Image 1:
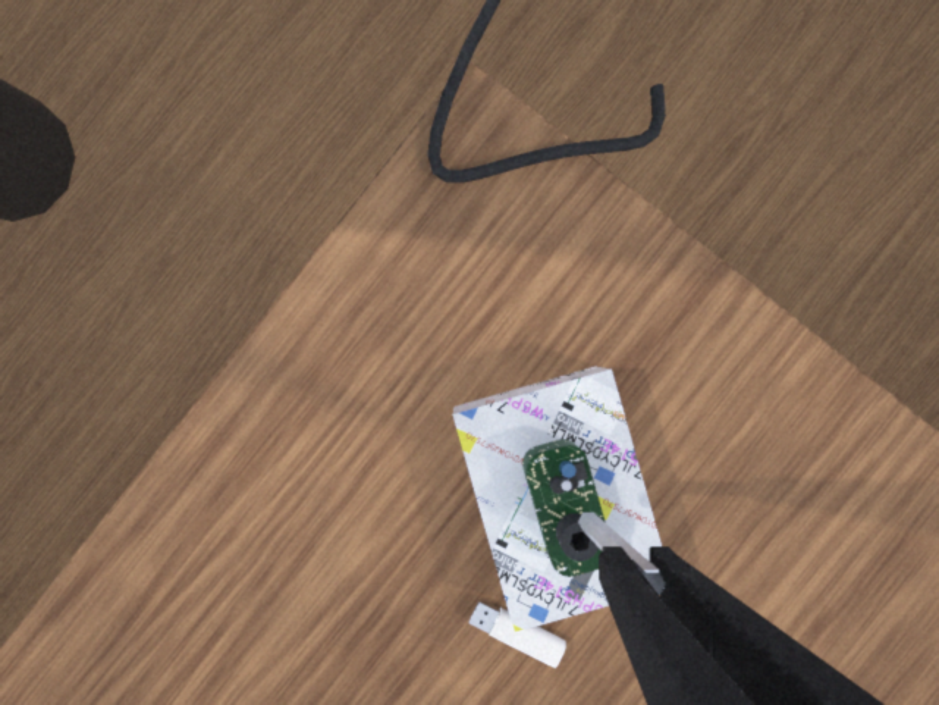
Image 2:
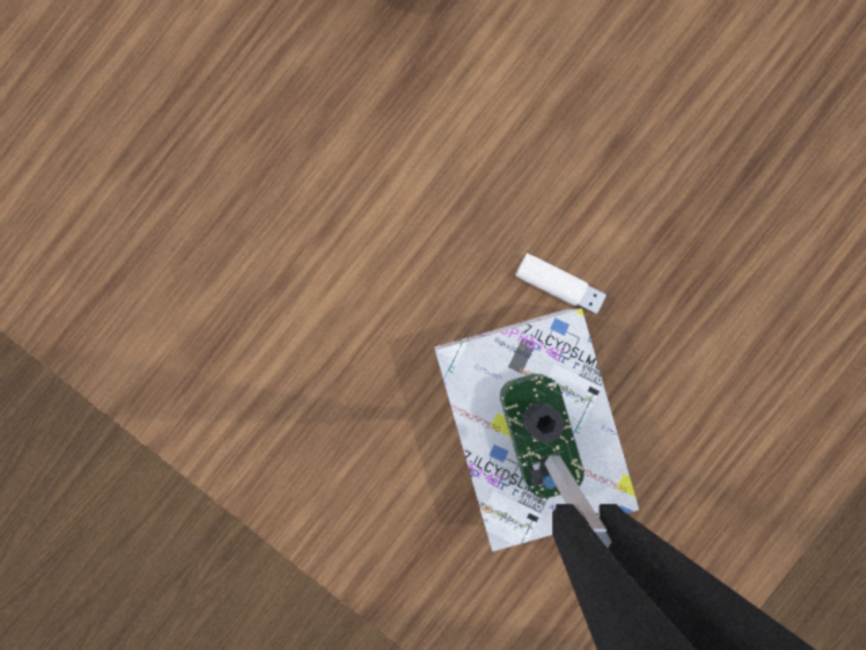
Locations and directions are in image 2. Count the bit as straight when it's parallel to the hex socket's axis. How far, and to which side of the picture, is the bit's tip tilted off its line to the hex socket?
3° to the right

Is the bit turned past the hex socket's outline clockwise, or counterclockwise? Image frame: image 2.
clockwise

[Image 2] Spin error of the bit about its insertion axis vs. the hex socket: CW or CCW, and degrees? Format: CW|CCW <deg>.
CW 16

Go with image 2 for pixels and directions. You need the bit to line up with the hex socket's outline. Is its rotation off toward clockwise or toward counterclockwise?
It's off toward clockwise.

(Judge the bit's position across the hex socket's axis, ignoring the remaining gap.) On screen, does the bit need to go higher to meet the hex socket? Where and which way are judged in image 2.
Yes

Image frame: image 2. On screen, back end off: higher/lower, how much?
Lower, 4°

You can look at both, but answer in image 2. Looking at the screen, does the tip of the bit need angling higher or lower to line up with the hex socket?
Lower
